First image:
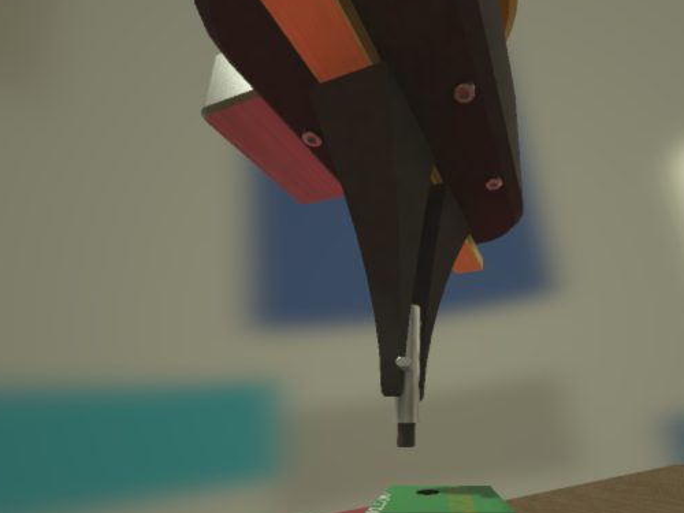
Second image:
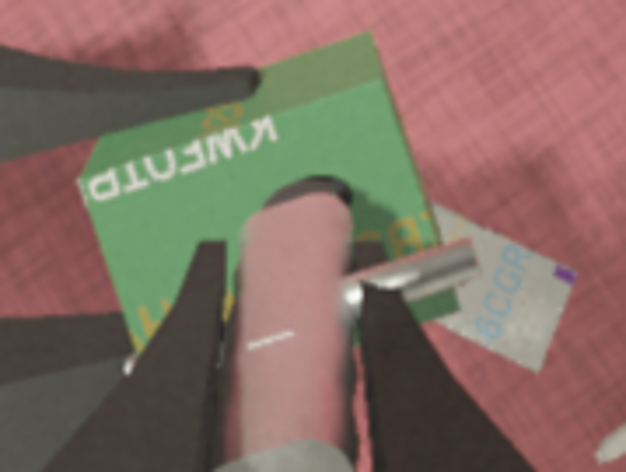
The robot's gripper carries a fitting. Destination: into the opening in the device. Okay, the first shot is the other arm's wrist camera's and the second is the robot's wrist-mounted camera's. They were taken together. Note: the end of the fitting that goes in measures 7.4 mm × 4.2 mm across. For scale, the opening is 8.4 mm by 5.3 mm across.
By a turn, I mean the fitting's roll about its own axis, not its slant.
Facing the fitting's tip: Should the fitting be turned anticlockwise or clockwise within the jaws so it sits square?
anticlockwise
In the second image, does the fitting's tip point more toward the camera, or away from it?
away
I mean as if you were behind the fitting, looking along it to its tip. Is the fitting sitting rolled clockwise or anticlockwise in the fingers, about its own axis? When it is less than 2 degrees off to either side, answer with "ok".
anticlockwise
